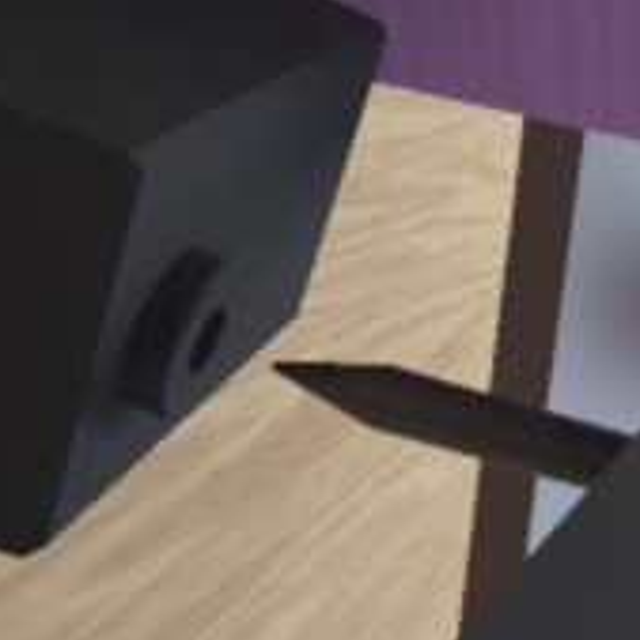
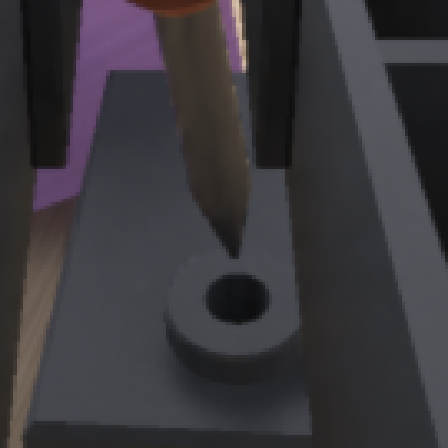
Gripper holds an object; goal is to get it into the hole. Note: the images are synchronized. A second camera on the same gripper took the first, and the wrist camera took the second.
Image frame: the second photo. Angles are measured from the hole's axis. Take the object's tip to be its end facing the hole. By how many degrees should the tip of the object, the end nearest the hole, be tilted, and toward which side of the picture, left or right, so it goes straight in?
7° to the left
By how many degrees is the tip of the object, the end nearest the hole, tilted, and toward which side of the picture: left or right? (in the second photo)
7° to the right
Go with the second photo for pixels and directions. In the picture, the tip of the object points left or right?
right
